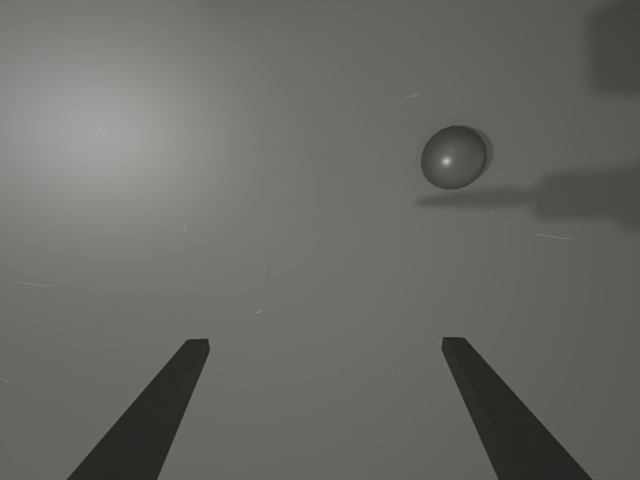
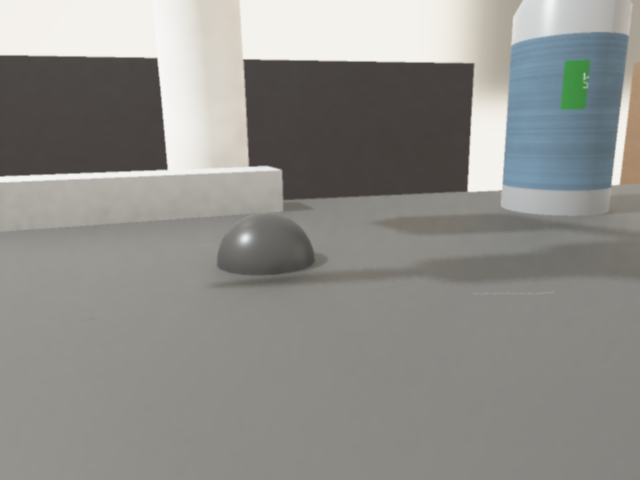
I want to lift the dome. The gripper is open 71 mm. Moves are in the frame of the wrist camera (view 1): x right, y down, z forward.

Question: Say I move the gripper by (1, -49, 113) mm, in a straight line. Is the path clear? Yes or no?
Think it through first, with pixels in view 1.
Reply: Path of the gripper's tip: (325, 343) to (323, 213)
Height above the table: 130 mm to 8 mm
Nothing is in the way.
Answer: Yes
